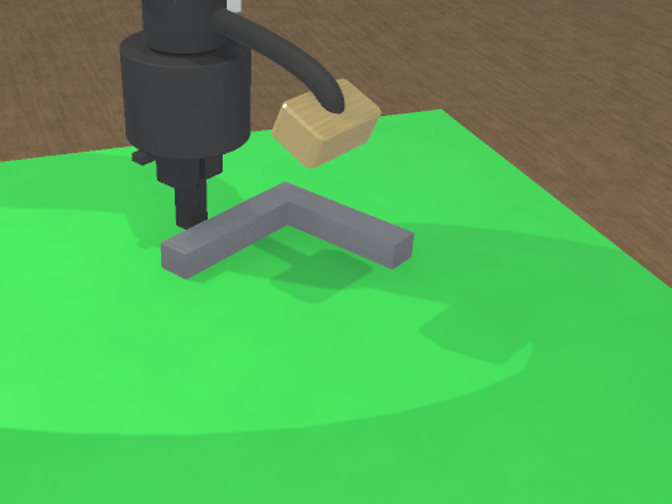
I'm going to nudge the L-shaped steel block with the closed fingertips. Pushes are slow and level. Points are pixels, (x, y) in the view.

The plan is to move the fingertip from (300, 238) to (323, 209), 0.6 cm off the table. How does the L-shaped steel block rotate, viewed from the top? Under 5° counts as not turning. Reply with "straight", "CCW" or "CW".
CCW
